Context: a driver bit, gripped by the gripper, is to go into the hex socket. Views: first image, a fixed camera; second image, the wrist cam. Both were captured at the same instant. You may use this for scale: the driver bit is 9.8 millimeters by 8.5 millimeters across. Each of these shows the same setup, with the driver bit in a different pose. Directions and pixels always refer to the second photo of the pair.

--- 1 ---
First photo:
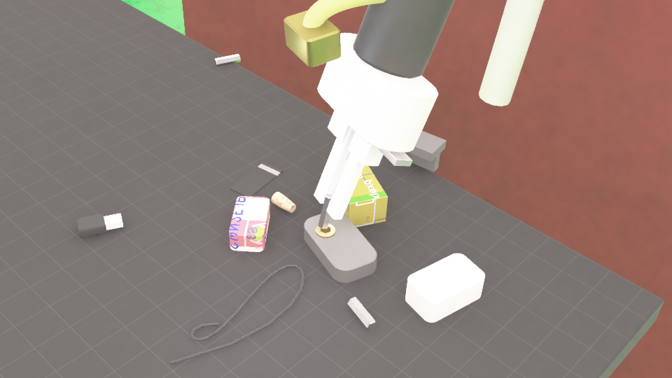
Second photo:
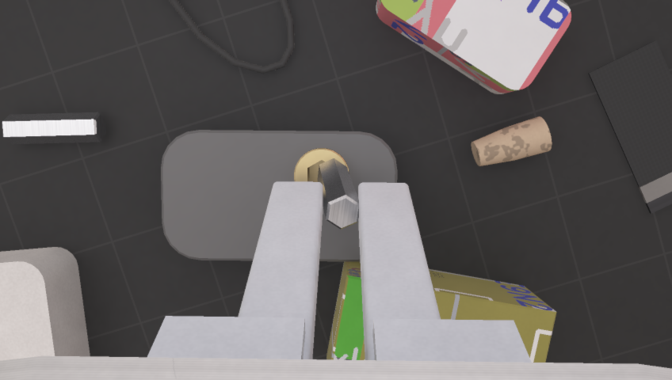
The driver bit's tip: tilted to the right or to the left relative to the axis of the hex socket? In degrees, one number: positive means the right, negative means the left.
-6

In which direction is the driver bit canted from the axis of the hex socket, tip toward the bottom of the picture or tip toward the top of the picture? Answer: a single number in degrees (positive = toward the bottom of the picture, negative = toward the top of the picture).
-16

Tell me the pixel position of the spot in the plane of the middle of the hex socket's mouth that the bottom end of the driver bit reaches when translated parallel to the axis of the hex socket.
(331, 172)

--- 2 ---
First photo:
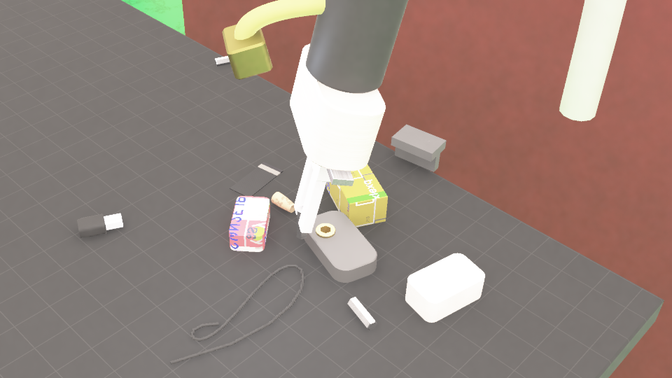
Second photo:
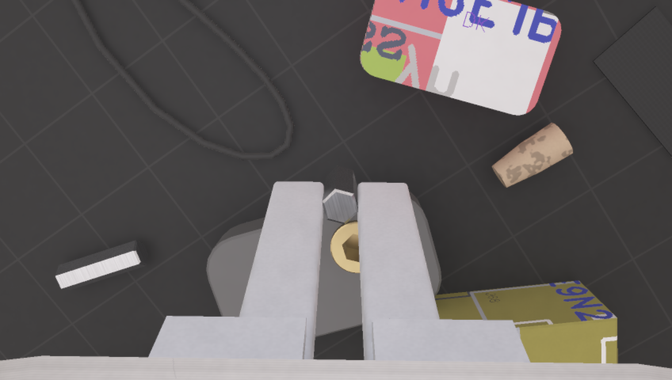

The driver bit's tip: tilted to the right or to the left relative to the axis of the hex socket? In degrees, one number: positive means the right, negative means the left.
0

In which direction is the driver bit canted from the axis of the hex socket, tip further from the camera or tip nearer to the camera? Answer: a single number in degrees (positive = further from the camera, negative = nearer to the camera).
-1

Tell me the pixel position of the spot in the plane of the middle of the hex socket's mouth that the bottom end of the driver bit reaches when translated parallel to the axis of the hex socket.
(341, 180)

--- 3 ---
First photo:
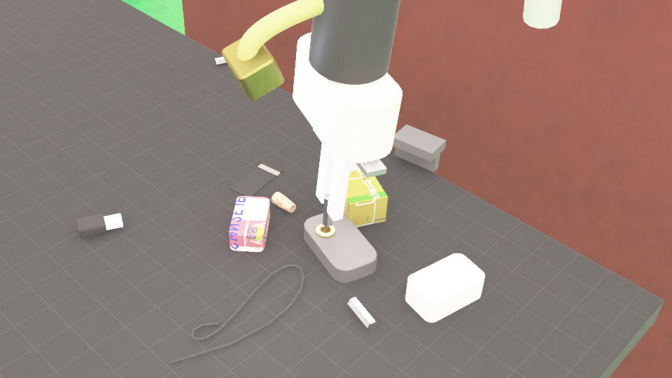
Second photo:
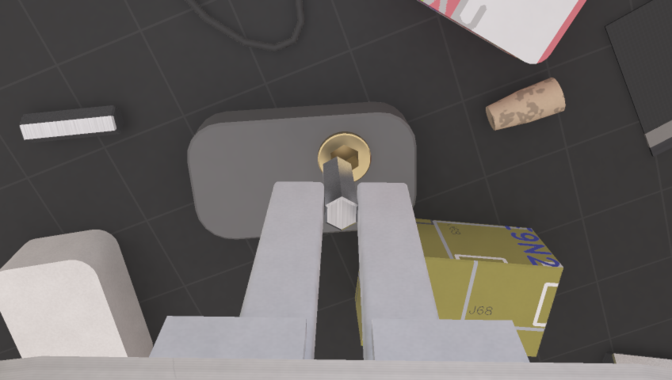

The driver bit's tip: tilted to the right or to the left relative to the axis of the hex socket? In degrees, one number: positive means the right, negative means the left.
0

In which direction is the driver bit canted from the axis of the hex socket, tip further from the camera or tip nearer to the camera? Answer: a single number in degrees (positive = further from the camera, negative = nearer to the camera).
-1

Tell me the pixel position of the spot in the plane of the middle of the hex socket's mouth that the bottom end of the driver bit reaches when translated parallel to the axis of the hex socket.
(335, 161)

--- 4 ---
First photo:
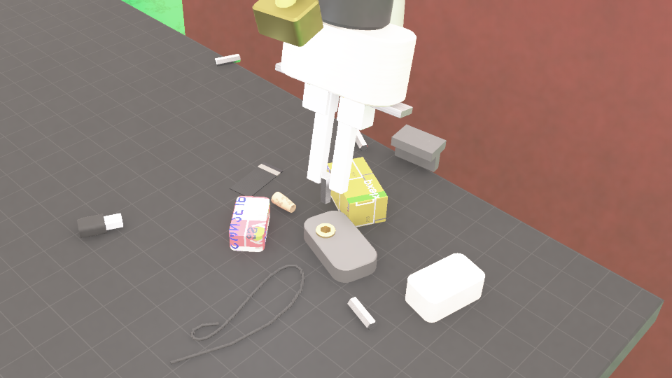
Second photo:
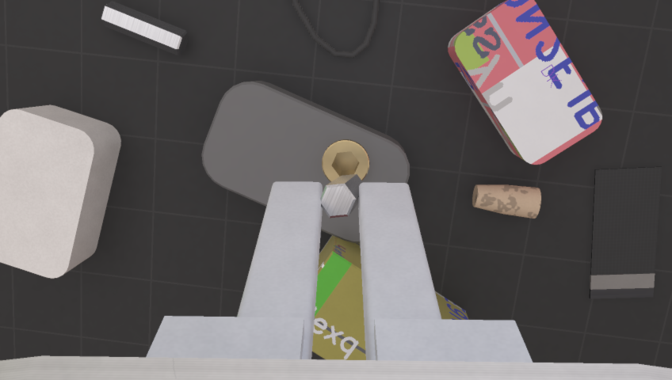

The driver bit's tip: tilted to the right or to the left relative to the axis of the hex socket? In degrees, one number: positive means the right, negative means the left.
5

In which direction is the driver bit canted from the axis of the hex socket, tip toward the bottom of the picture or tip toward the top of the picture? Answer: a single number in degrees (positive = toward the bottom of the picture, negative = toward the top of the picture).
6

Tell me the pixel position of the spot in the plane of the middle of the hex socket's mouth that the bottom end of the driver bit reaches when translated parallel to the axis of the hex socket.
(353, 170)
